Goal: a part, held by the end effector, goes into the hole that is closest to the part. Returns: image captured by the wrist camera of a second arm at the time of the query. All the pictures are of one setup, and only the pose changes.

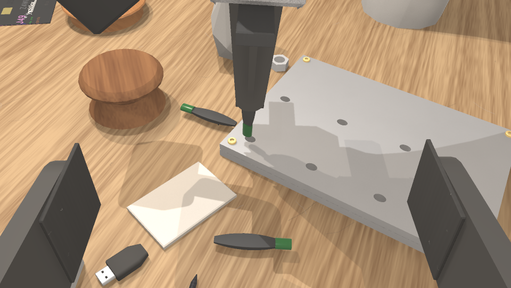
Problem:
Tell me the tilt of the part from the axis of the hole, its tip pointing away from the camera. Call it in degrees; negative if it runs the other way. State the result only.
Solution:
-2
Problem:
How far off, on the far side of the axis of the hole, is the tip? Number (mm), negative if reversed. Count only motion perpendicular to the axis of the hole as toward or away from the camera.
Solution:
-3.3
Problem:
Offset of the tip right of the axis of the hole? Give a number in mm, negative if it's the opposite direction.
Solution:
-2.0
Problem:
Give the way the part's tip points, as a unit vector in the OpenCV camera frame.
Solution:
[-0.06, 0.72, 0.69]

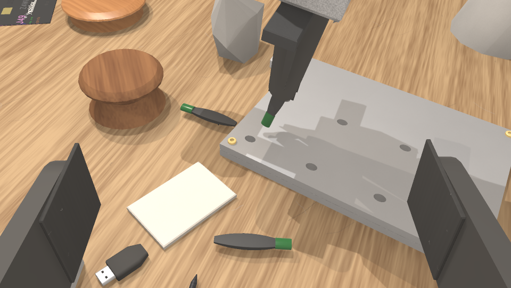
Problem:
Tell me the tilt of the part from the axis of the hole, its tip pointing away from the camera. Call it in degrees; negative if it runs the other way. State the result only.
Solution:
-13
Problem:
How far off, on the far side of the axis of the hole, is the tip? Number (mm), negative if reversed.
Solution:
5.5
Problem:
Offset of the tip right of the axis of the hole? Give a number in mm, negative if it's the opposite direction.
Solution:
8.8
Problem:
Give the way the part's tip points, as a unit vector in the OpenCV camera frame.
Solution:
[-0.39, 0.77, 0.51]

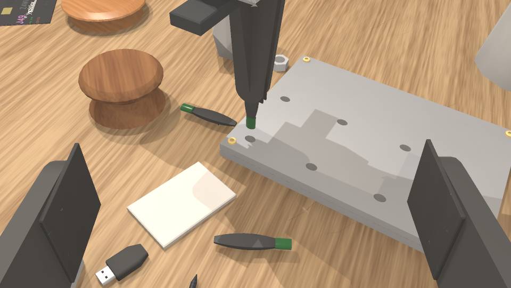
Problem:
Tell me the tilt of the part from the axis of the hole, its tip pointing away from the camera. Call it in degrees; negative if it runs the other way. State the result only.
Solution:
0
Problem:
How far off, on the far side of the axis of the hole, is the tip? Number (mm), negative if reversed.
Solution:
0.0
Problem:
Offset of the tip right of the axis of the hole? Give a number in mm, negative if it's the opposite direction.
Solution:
0.0
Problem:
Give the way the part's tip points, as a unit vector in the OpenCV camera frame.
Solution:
[-0.04, 0.70, 0.72]

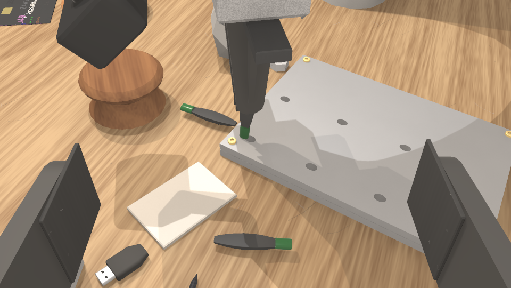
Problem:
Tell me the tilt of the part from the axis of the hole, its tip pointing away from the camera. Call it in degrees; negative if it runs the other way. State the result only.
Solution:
-4
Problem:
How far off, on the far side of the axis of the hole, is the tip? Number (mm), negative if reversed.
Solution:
1.2
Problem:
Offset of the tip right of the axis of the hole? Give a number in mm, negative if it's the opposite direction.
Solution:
-3.9
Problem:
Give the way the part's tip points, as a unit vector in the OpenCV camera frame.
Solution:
[-0.11, 0.74, 0.67]

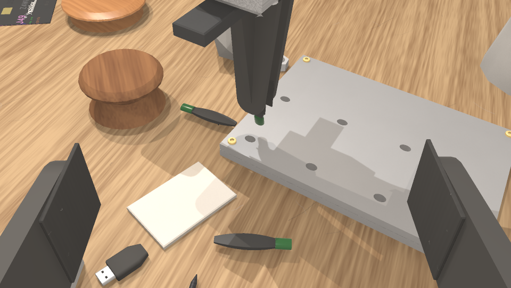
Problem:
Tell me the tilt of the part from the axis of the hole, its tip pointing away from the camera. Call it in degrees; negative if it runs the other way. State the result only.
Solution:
20
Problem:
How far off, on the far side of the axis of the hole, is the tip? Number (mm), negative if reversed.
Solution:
2.6
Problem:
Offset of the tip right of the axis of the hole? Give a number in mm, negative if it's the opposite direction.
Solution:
5.3
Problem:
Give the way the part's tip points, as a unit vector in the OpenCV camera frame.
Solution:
[0.06, 0.41, 0.91]

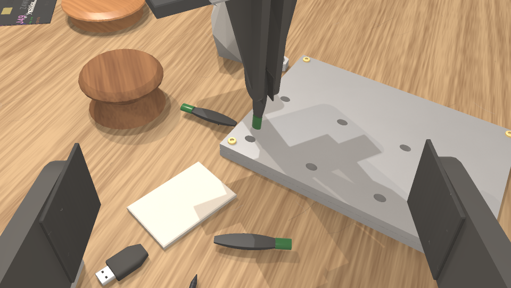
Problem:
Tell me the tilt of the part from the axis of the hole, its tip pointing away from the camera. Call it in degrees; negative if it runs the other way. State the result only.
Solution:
-6
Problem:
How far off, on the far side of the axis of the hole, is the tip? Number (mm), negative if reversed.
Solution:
-0.6
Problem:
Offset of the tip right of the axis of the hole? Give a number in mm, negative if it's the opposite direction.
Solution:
3.5
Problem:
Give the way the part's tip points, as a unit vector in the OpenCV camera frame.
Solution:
[-0.09, 0.76, 0.64]
